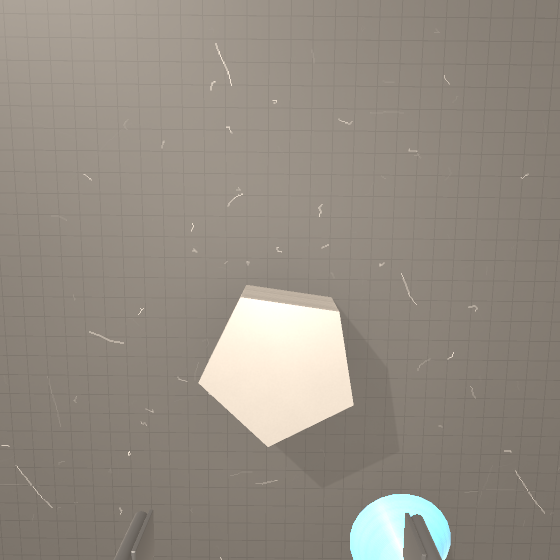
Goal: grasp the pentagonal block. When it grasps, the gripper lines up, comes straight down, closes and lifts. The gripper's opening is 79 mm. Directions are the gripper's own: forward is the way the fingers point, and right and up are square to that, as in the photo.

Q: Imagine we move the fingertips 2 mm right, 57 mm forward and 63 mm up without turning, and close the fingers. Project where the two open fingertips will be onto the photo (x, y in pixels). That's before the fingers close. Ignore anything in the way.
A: (190, 301) and (382, 303)

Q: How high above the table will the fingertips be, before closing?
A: 10 mm

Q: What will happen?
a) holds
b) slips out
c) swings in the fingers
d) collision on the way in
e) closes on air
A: a

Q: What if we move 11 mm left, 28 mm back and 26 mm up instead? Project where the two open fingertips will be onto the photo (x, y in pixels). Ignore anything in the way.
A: (79, 508) and (390, 512)

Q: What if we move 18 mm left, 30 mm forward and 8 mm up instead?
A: (125, 458) and (336, 460)

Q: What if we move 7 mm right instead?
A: (176, 531) and (426, 534)

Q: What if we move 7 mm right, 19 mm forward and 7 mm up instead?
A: (188, 478) and (412, 480)

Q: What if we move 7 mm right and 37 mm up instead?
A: (174, 420) and (432, 423)
